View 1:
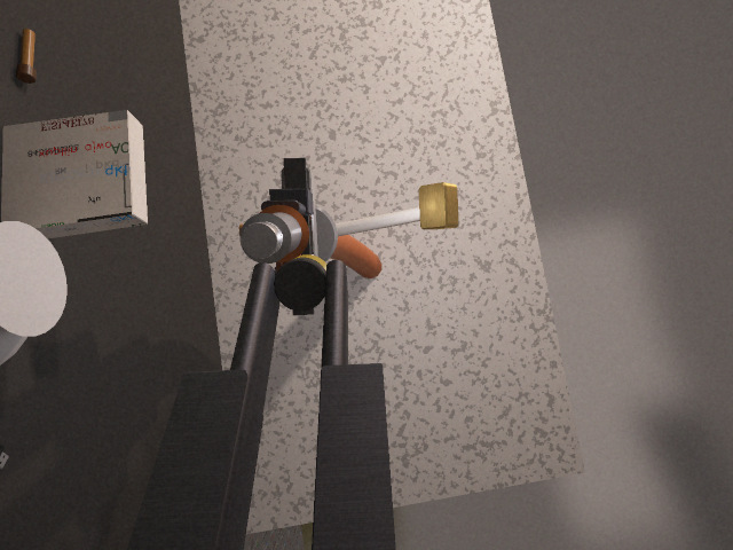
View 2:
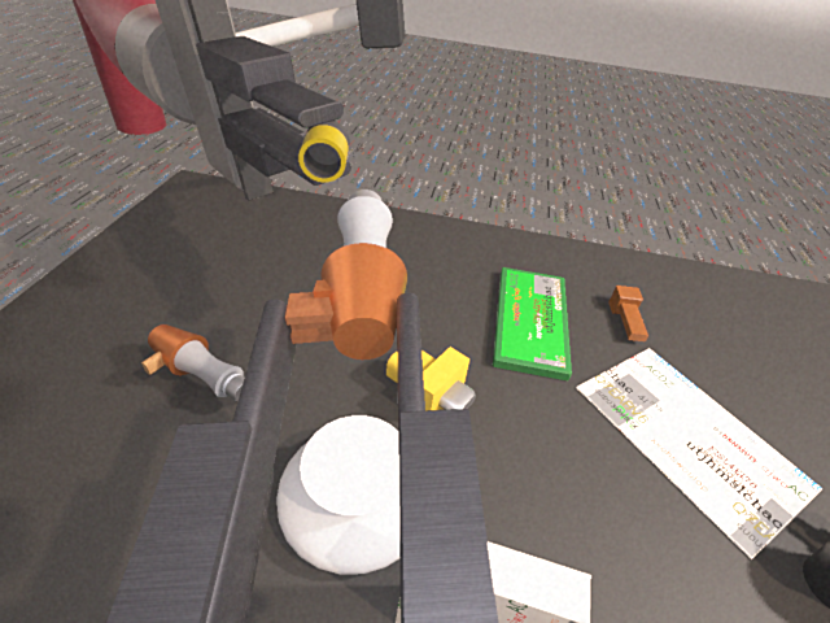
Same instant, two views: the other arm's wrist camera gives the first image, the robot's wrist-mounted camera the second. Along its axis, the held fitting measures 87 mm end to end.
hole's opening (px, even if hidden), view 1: (308, 277)
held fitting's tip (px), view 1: (259, 240)
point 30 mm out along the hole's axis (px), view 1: (315, 270)
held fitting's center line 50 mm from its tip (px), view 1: (278, 234)
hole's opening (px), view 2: (322, 160)
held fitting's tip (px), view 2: (365, 204)
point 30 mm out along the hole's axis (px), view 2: (313, 193)
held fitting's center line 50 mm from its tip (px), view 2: (364, 270)
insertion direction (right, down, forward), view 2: [-0.06, -0.65, 0.75]
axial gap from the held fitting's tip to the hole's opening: 2 mm
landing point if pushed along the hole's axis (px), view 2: (365, 201)
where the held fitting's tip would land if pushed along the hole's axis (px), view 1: (257, 241)
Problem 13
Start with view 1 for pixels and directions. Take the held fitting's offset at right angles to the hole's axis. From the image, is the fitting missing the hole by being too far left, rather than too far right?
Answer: Yes
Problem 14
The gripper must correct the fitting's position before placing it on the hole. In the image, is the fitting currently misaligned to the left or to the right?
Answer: To the left
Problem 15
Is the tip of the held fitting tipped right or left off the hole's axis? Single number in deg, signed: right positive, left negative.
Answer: +1
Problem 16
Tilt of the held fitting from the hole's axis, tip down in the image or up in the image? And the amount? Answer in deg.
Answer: down, 2 deg
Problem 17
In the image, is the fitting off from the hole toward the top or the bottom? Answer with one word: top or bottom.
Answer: top
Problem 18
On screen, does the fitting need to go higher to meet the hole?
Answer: No
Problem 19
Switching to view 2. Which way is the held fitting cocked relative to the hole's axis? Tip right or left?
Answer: left
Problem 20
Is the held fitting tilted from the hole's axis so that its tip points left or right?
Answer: left
